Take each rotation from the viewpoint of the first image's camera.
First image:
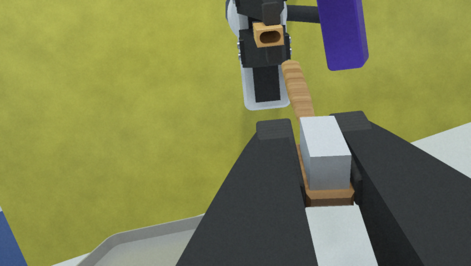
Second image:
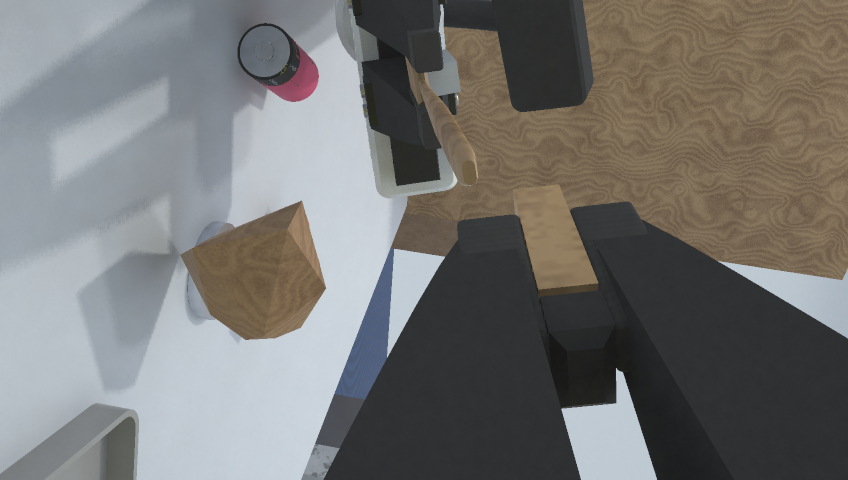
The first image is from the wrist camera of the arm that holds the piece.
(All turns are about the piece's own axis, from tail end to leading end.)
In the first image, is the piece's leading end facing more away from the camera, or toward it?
Away
